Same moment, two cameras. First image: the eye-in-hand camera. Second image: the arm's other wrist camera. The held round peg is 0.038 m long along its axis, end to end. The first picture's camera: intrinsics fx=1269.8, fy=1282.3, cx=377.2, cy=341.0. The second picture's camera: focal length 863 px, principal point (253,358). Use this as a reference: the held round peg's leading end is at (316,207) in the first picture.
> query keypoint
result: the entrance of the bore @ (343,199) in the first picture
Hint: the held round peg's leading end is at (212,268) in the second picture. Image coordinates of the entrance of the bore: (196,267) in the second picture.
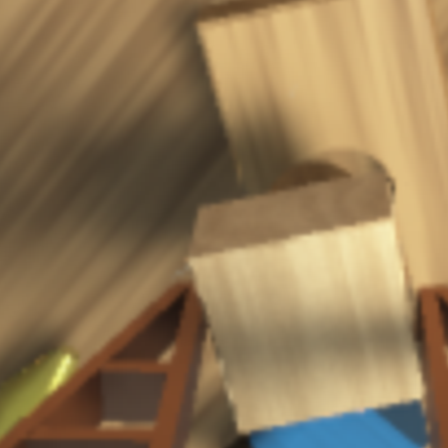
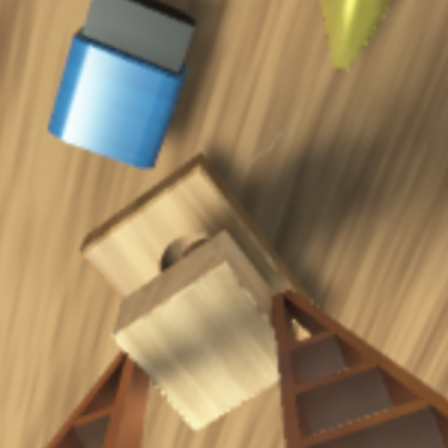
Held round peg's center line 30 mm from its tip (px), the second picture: (210,330)
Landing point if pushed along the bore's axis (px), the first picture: (316,198)
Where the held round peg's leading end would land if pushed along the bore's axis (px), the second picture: (212,261)
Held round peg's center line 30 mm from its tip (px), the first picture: (313,300)
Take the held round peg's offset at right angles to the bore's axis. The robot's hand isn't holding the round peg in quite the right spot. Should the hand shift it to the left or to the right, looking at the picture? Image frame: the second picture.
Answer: It should shift it to the left.
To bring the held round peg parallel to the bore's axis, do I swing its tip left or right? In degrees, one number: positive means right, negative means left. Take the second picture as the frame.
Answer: 0.1
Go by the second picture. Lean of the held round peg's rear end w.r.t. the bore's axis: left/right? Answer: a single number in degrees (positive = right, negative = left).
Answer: 0.1
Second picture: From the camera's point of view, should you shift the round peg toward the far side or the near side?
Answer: The far side
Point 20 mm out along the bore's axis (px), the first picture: (344,254)
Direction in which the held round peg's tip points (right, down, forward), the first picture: [-0.03, -0.48, 0.88]
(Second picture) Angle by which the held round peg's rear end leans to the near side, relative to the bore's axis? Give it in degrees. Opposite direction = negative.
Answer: 0.5
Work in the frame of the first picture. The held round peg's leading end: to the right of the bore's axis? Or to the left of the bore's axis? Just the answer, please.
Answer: Left
